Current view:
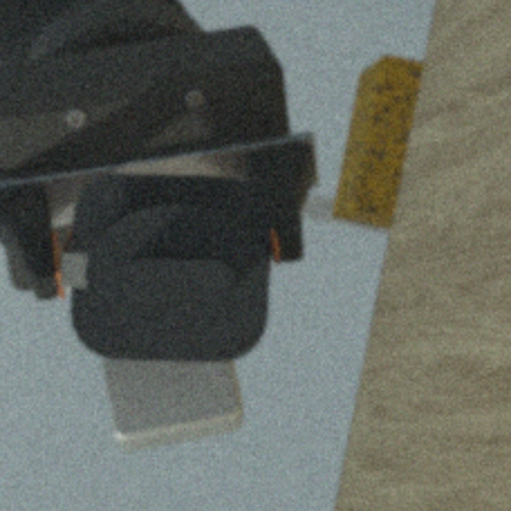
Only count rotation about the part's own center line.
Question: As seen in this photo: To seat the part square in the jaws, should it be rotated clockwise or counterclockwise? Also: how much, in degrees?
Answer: counterclockwise, 10°
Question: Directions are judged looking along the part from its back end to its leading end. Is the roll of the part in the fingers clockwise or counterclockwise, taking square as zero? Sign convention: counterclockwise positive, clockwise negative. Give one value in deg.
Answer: 10
